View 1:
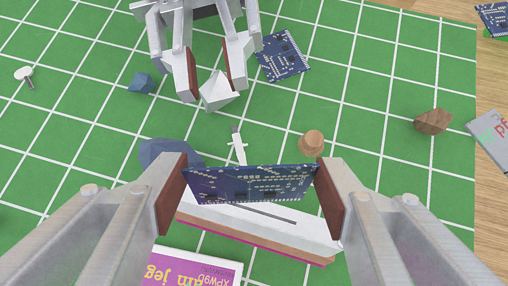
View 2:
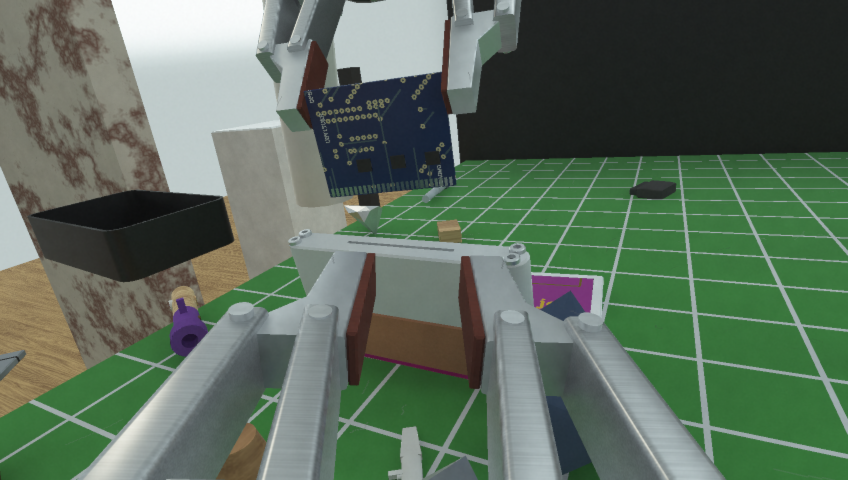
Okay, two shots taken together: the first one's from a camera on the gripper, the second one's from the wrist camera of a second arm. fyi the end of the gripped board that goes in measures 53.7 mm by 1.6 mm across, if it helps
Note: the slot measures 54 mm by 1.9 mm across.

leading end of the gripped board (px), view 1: (250, 201)
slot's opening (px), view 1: (253, 210)
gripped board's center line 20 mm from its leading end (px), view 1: (250, 188)
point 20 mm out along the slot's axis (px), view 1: (254, 199)
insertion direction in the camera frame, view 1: [-0.05, 0.48, 0.88]
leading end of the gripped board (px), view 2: (392, 191)
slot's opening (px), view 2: (397, 245)
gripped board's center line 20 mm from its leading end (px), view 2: (383, 144)
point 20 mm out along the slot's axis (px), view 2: (388, 204)
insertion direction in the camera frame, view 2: [0.17, 0.88, 0.45]
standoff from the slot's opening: 25 mm
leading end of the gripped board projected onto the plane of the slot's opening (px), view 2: (403, 243)
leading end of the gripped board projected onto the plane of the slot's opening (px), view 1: (249, 213)
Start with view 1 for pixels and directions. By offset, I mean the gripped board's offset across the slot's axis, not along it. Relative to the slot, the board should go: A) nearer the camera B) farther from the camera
B
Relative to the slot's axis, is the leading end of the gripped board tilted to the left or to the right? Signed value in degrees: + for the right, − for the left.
1
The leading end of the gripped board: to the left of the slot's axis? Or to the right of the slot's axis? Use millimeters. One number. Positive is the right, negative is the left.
-2
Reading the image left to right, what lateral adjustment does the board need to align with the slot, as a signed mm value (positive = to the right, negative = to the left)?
+2 mm
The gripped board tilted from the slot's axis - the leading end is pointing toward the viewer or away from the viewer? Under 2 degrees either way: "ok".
ok
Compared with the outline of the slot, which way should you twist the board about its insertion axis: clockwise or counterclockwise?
Twist it clockwise.
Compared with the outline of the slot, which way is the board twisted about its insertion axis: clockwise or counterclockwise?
It's twisted counterclockwise.
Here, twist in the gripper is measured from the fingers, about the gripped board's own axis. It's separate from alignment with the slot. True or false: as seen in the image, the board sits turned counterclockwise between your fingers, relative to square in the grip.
True
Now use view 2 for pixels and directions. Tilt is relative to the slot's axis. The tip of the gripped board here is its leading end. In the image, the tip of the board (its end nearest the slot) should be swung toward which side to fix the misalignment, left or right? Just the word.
right
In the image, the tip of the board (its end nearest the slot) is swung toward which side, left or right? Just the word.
left
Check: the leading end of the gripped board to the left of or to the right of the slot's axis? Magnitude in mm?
3 mm right
